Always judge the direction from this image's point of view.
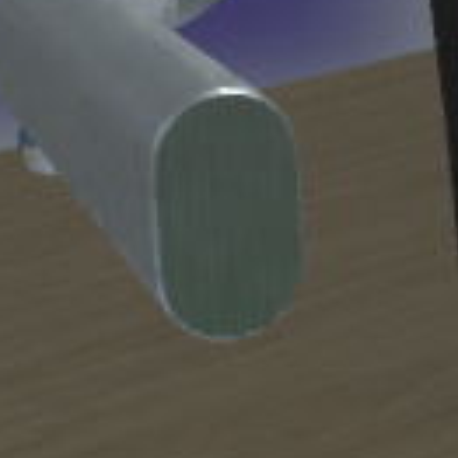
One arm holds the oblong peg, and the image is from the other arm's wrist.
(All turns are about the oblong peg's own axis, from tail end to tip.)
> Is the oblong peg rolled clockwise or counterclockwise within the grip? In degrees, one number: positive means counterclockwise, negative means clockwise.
-2
